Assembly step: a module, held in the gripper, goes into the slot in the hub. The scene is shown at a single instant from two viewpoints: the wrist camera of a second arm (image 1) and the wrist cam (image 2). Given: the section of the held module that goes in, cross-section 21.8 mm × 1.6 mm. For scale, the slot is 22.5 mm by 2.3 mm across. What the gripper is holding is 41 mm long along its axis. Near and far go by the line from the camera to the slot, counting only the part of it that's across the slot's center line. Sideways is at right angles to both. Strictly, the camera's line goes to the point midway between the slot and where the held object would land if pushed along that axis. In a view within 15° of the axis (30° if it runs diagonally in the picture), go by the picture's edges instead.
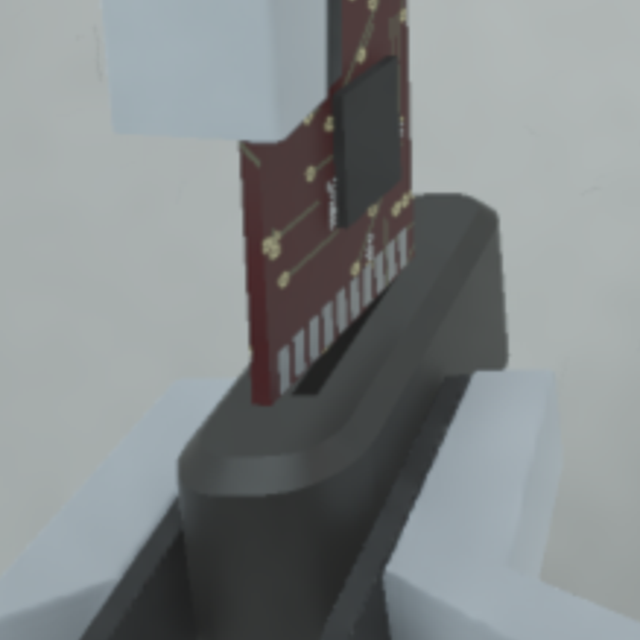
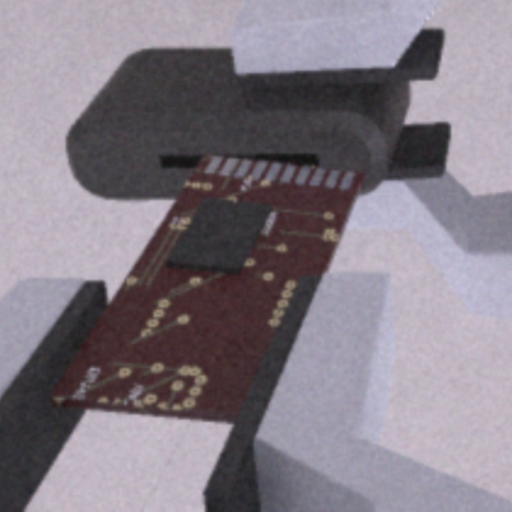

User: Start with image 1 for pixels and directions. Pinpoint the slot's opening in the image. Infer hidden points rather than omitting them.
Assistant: (357, 317)
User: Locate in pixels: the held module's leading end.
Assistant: (340, 325)
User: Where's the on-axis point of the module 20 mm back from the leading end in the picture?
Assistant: (332, 106)
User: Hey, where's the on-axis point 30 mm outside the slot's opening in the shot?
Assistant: (327, 7)
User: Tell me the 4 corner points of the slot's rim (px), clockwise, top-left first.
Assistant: (390, 252), (413, 251), (317, 395), (289, 396)
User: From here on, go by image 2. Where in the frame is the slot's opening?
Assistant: (239, 160)
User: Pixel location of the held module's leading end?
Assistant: (284, 167)
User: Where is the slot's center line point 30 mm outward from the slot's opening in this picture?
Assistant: (149, 329)
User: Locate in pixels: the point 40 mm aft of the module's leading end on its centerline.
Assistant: (162, 406)
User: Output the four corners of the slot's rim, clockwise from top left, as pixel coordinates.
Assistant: (158, 155), (318, 153), (319, 166), (160, 168)
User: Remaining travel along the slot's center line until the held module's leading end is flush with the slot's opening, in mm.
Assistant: 4 mm
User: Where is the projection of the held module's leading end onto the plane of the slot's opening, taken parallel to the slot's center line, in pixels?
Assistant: (294, 147)
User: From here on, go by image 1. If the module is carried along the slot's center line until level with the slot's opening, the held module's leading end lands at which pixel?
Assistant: (345, 371)
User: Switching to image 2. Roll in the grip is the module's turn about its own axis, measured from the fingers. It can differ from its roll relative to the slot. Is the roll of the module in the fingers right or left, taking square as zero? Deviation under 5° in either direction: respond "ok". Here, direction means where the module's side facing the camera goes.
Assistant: Right
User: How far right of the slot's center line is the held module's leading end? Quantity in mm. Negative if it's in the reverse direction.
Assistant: +6
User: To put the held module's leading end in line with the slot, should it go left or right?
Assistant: Left
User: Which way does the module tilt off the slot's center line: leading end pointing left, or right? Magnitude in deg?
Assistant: Right, 1°
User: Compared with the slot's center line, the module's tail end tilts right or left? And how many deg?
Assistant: Left, 1°
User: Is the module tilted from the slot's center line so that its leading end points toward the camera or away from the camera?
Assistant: Away
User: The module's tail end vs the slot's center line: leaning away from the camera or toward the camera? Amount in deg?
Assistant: Toward, 3°
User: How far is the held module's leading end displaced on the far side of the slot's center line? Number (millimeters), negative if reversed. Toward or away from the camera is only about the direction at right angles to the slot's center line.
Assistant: -6
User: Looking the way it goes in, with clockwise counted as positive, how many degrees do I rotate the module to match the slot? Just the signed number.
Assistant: -9
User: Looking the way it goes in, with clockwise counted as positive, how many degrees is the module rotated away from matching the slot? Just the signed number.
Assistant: +9
